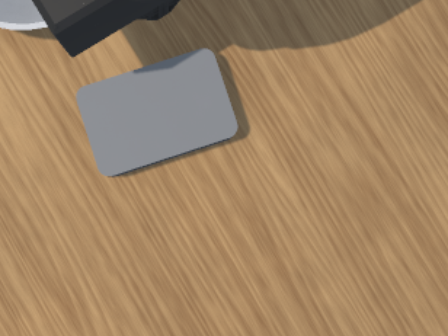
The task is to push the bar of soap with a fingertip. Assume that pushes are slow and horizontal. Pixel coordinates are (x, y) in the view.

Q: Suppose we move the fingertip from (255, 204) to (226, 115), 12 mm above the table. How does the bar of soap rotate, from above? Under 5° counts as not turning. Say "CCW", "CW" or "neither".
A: CCW
